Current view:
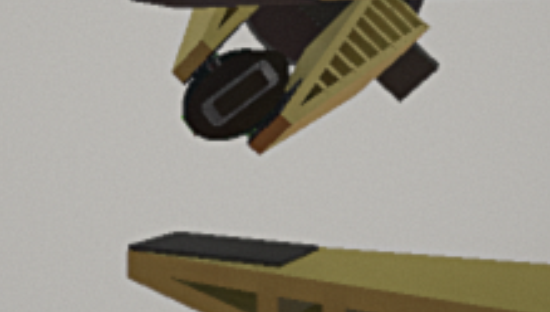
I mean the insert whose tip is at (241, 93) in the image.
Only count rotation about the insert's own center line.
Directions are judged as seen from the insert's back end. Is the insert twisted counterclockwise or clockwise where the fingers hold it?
Counterclockwise

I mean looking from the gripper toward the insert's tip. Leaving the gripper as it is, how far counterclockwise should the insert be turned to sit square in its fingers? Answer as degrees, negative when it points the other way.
-10

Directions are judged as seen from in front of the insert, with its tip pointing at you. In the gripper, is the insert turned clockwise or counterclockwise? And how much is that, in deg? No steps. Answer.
Clockwise, 10 degrees

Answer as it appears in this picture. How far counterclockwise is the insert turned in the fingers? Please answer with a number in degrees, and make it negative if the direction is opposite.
-10
